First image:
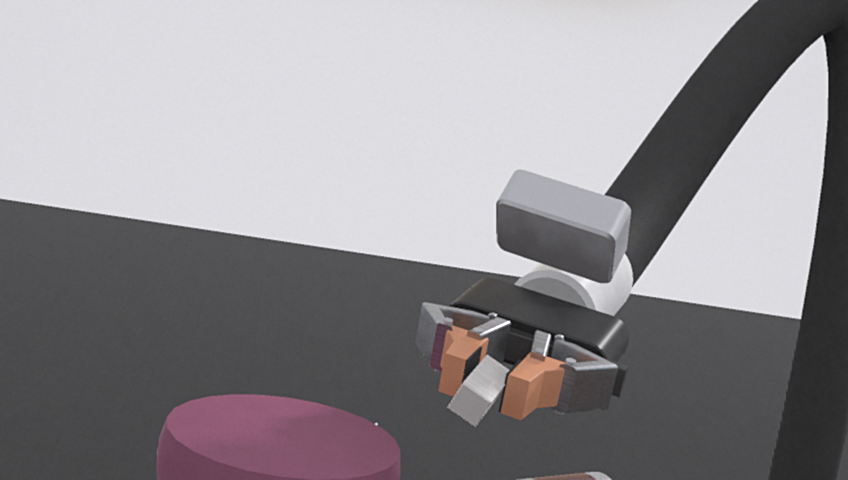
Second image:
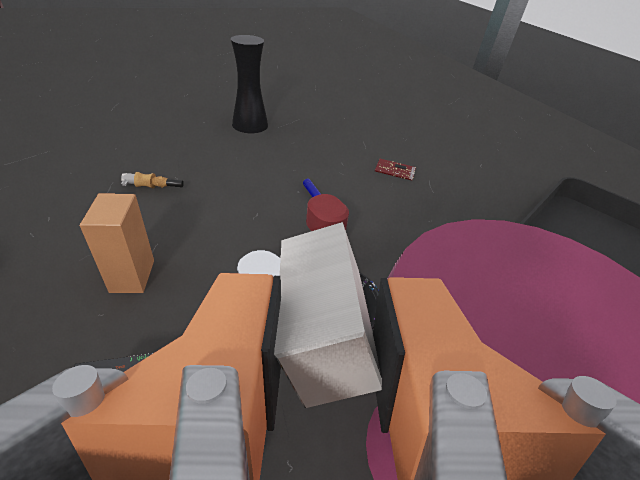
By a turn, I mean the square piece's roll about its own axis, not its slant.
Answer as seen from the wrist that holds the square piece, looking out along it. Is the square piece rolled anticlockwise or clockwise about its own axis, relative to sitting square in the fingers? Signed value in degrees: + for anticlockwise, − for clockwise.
+19
